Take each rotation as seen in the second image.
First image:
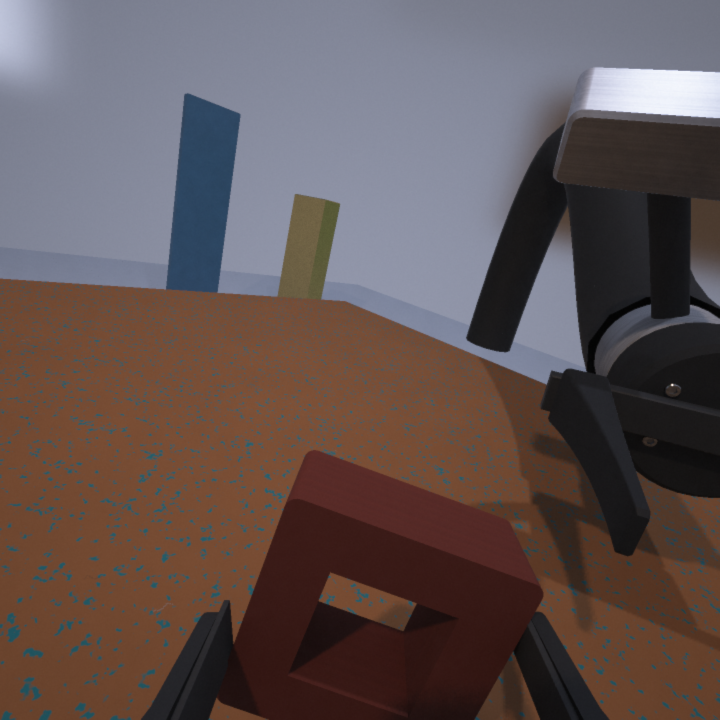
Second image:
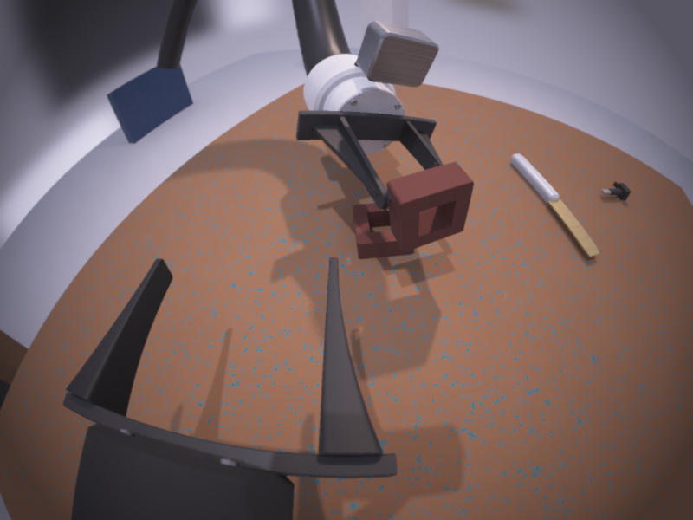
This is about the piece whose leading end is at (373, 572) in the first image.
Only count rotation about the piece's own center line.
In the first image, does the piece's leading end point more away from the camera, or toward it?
Away
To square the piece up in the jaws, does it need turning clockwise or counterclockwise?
Clockwise
